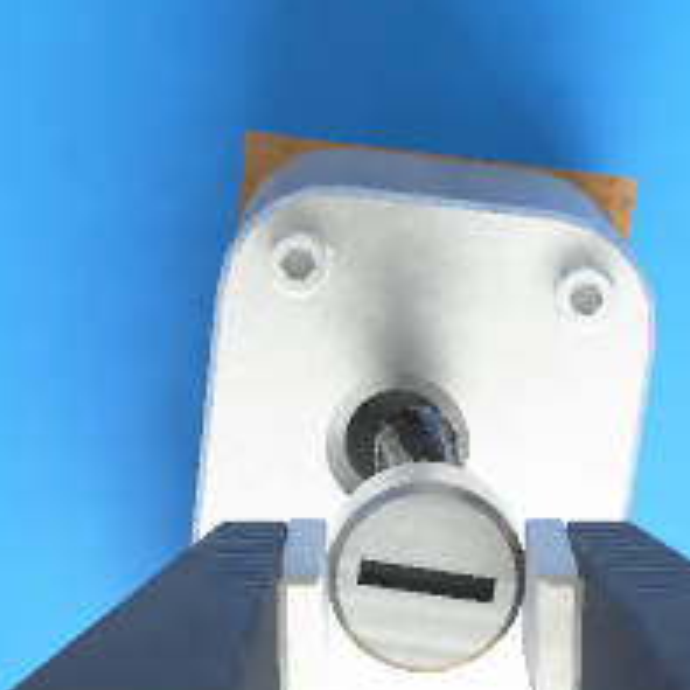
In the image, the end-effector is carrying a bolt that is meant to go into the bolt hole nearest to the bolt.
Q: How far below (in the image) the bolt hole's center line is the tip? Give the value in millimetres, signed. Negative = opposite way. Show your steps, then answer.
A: Tip at x=416, y=445, bolt hole at x=397, y=445
Gap along the axis ≈ 0.1 mm
Pushed straight in, it lands at x=416, y=445
Its miss has a component of 0.0 px toward the bottom of the picture
Scale that way ≈ 13.76 px/mm
Offset = 0.0 / 13.76 = 0.0 mm
Final answer: 0.0
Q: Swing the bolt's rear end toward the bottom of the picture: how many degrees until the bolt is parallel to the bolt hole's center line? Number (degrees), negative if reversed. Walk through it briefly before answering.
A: Tip at x=416, y=445
30 mm back along its center line: x=424, y=558
If it were straight, that would be at x=424, y=558
The difference has a component of 0.0 px toward the bottom of the picture
At about 16.41 px/mm, that's 0.0 / 16.41 = 0.0 mm
Its rear end leans asin(0.0 / 30) = 0° that way
Final answer: 0
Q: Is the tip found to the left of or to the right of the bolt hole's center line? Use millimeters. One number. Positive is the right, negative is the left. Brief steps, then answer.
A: Tip at x=416, y=445, bolt hole at x=397, y=445
Gap along the axis ≈ 0.1 mm
Pushed straight in, it lands at x=416, y=445
Its miss has a component of 18.9 px to the right
Scale that way ≈ 14.07 px/mm
Offset = 18.9 / 14.07 = 1.3 mm
Final answer: 1.3
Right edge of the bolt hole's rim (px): x=450, y=445
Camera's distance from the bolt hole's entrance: 16.7 cm
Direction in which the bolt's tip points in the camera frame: [0.00, -0.28, 0.96]
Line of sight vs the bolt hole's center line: 13 degrees
